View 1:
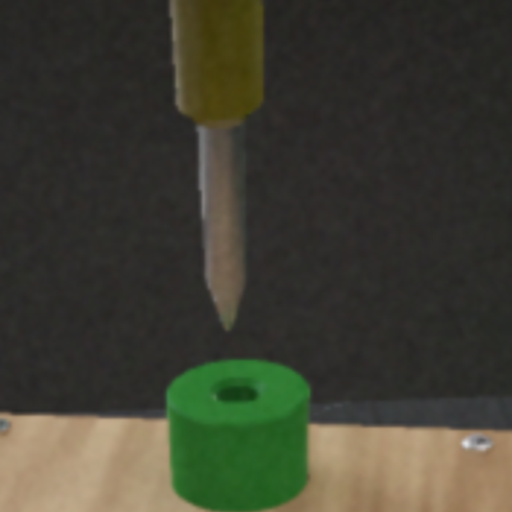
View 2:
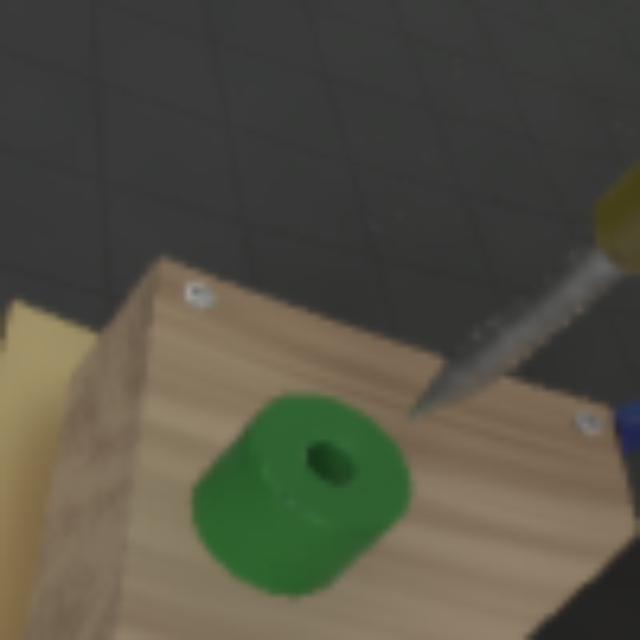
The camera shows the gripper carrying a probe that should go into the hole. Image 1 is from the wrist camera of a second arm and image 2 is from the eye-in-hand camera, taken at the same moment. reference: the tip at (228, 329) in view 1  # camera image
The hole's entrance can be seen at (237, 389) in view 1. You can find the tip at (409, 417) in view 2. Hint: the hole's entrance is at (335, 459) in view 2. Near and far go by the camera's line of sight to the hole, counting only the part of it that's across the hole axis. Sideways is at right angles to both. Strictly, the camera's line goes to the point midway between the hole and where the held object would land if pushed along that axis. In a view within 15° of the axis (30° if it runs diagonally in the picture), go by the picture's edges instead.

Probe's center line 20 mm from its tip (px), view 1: (223, 187)
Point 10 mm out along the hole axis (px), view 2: (386, 405)
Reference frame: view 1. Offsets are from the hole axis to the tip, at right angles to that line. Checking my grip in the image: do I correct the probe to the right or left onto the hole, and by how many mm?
Right, 1.0 mm
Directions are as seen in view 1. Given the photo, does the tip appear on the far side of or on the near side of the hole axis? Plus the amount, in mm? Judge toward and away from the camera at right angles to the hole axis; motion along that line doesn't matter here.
2.7 mm to the near side
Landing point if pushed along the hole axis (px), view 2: (358, 470)
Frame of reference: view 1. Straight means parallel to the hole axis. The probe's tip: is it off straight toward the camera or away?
Away, by 11°.
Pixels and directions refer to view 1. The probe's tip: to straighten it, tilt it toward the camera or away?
Toward, by 11°.
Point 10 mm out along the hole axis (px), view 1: (236, 320)
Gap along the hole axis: 10.0 mm
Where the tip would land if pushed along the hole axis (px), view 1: (230, 398)
